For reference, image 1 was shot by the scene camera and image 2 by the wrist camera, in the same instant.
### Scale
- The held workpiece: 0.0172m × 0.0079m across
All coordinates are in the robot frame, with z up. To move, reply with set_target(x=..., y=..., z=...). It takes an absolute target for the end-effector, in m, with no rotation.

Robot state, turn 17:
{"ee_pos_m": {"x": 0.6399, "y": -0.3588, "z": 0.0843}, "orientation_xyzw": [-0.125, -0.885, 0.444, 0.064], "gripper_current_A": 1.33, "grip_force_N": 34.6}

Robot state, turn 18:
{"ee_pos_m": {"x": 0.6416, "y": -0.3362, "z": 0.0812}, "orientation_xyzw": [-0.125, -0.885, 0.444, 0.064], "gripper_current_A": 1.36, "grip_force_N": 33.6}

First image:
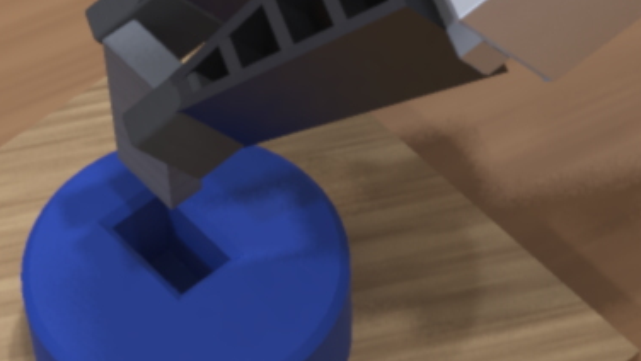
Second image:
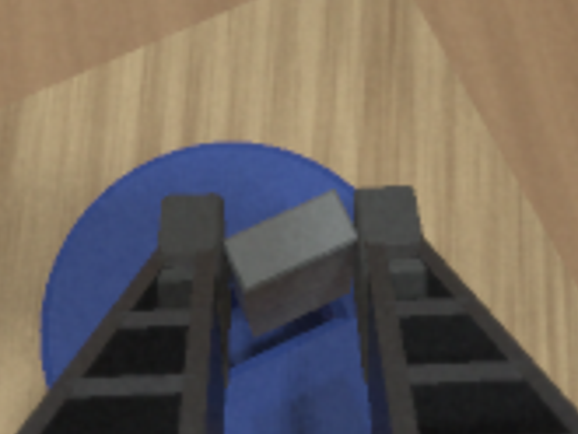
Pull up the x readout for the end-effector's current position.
0.6416 m
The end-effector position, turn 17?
{"x": 0.6399, "y": -0.3588, "z": 0.0843}
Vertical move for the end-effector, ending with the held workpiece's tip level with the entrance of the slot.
set_target(x=0.6416, y=-0.3362, z=0.0665)
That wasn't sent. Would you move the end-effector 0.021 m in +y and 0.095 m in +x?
set_target(x=0.7366, y=-0.3152, z=0.0812)
